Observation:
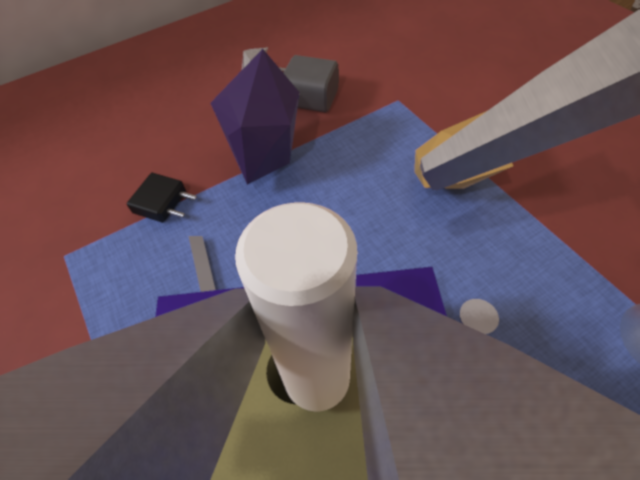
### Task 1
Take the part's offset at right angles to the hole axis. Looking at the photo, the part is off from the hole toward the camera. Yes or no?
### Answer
Yes
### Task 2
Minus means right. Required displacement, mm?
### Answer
6.2 mm
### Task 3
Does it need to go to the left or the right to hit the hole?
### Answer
left
